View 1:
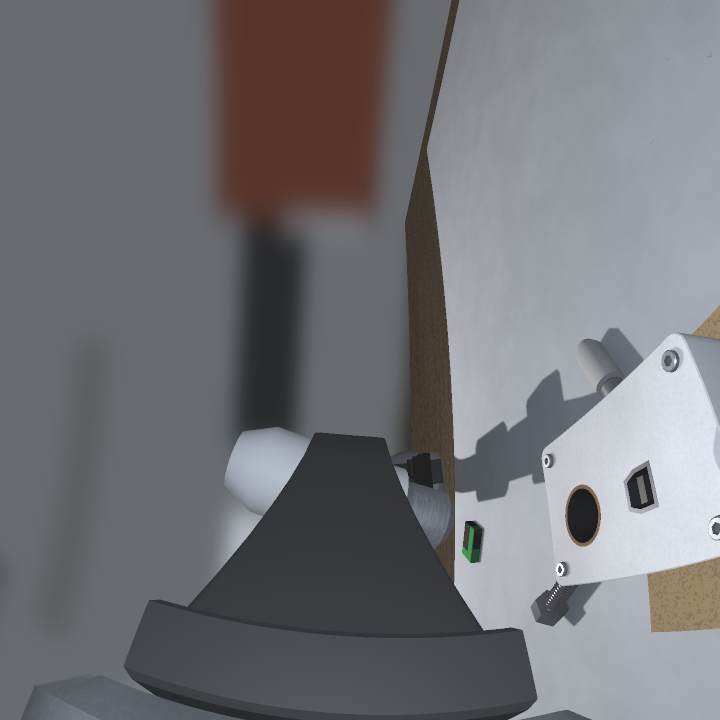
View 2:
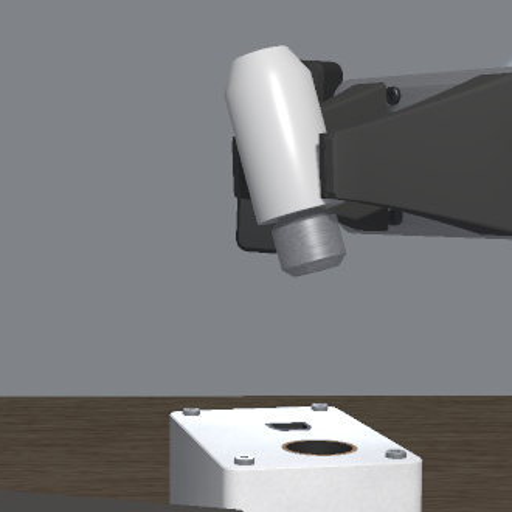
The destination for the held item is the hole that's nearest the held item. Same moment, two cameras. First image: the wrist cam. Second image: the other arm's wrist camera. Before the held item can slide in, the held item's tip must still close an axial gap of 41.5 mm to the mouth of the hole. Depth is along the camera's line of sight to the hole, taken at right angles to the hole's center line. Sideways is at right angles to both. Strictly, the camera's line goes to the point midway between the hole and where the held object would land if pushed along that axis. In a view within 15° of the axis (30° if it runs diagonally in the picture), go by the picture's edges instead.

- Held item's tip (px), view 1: (444, 523)
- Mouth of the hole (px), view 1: (581, 515)
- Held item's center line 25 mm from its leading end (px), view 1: (346, 496)
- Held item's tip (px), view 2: (316, 271)
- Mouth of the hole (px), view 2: (319, 447)
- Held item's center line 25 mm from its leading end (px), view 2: (289, 167)
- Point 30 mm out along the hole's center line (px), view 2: (320, 321)
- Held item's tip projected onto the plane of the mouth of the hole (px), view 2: (314, 446)
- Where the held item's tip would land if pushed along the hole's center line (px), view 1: (584, 511)

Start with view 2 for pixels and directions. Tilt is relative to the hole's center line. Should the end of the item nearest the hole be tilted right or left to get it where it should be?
left

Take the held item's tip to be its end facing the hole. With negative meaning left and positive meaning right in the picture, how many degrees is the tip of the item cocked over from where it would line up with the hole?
15°

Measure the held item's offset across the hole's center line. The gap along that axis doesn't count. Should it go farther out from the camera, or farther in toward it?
Farther in toward the camera, 1.1 mm.

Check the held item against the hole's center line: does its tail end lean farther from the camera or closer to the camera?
Farther

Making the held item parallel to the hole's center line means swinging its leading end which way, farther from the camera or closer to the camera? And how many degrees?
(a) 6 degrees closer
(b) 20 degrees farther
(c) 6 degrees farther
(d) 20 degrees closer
c

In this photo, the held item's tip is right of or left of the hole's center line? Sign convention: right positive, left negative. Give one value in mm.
-1.2

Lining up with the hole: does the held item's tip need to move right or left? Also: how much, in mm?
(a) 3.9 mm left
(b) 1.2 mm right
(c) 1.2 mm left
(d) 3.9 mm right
b
